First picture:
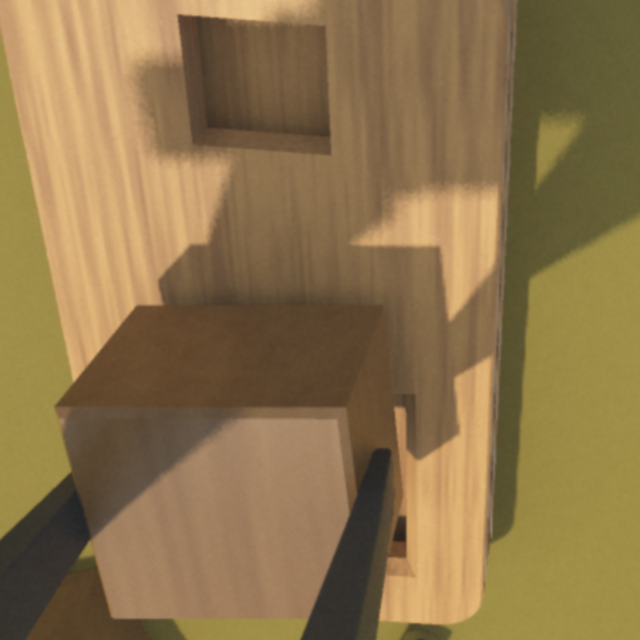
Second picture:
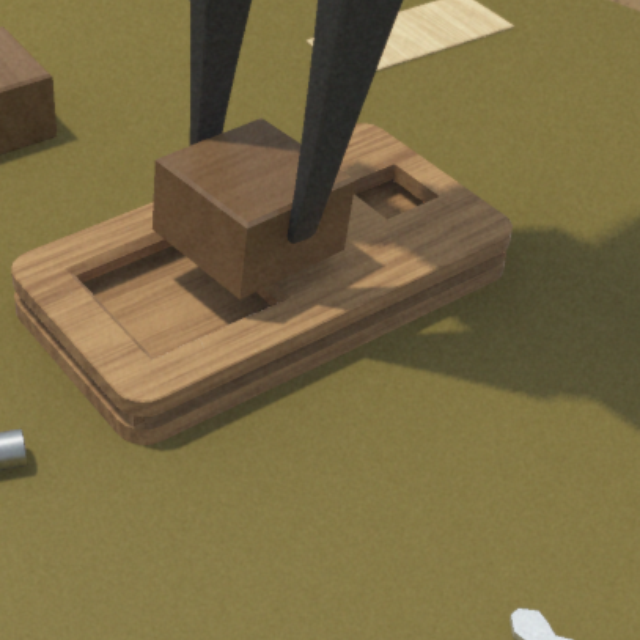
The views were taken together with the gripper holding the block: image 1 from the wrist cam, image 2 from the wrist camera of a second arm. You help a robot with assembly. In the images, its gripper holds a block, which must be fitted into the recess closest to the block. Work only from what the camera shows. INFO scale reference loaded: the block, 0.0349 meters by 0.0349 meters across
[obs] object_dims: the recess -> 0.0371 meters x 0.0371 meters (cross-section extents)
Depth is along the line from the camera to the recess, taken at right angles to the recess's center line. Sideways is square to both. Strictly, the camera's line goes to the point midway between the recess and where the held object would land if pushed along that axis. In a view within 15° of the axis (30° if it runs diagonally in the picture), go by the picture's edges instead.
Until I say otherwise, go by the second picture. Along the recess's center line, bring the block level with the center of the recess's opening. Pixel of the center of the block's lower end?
(246, 255)
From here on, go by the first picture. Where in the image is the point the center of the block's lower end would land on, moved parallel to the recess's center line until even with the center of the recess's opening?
(287, 381)
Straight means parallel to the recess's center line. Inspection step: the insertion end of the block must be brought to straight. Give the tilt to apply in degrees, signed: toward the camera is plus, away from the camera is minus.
3.0°
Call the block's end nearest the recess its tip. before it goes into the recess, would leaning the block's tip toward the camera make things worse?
no
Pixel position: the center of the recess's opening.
(289, 482)
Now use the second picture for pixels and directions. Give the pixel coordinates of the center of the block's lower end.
(247, 242)
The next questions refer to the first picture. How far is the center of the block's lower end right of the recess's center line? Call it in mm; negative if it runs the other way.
-6.4
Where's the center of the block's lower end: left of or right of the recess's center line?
Left
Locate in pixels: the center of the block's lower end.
(278, 400)
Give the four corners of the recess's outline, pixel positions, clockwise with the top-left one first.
(160, 386), (402, 403), (404, 568), (186, 554)
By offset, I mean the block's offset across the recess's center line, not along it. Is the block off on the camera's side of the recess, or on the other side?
the camera's side
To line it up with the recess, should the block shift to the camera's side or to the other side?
the other side
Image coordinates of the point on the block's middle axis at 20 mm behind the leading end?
(228, 505)
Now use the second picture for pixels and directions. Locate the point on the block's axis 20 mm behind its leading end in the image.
(254, 177)
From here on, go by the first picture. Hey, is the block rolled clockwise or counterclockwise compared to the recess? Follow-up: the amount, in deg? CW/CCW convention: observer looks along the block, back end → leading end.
Counterclockwise, 4.6 degrees
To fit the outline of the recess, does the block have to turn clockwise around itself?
Yes
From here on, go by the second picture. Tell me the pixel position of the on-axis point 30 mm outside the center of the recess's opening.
(175, 185)
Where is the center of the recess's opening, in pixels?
(175, 282)
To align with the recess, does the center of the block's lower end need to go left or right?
Left
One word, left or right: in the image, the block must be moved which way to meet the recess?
left
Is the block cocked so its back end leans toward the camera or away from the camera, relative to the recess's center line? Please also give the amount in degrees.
Away, 1.6 degrees
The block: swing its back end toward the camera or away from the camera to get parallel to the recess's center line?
Toward
